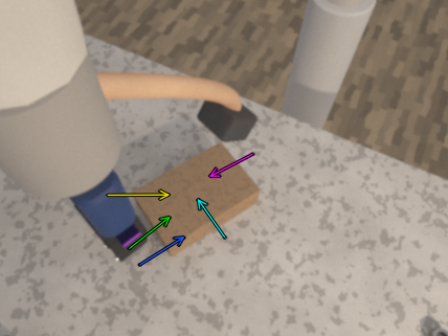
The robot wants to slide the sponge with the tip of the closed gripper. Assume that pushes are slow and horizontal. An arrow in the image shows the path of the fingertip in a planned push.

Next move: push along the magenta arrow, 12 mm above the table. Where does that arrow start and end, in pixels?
From (252, 154) to (210, 176)

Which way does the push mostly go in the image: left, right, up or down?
left

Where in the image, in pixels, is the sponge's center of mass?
(197, 197)

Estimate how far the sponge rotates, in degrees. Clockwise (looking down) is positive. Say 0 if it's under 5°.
-11
